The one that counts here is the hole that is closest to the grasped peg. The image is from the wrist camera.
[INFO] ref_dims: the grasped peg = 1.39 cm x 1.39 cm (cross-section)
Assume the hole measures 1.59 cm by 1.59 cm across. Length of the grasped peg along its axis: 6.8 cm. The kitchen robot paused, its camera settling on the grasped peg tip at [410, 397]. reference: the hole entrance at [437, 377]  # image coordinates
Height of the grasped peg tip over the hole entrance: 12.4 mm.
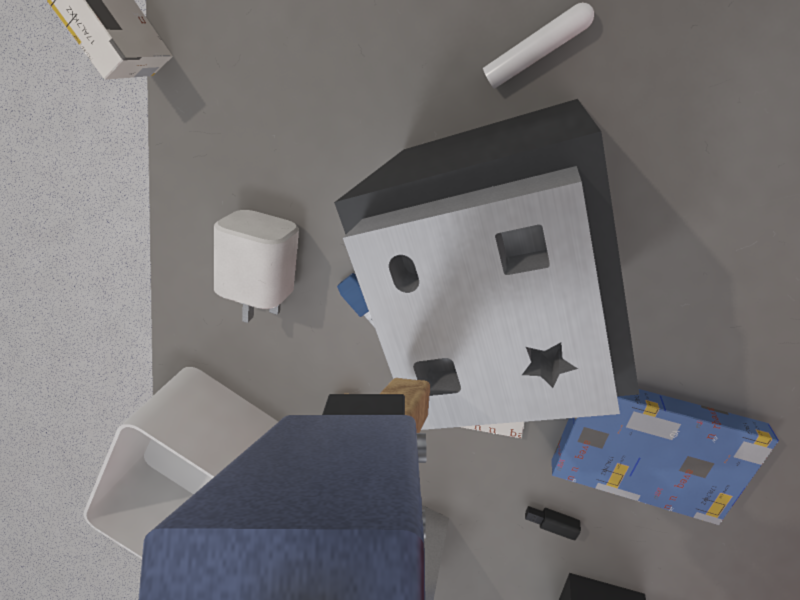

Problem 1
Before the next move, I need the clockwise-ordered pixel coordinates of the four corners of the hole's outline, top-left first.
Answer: [411, 362], [452, 356], [462, 392], [422, 396]
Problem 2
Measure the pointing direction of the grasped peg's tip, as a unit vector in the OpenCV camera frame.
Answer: [0.22, -0.09, 0.97]
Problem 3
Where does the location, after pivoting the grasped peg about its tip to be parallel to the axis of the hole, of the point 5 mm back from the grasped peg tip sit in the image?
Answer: [407, 406]
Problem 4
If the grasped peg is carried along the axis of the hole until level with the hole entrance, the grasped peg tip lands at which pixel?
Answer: [417, 378]
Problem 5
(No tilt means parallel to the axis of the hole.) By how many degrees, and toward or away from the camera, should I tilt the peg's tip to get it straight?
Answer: 21 degrees, toward the camera.
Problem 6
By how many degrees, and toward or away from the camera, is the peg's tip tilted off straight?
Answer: 21 degrees, away from the camera.
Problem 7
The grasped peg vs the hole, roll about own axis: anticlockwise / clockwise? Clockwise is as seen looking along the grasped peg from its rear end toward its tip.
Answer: Clockwise
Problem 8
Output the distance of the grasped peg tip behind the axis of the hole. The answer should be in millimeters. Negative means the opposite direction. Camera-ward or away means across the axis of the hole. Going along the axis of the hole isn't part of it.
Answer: 3
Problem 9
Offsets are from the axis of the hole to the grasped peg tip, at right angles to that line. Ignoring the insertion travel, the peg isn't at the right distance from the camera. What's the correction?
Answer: Bring it closer to the camera.
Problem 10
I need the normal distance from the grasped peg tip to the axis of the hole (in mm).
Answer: 8
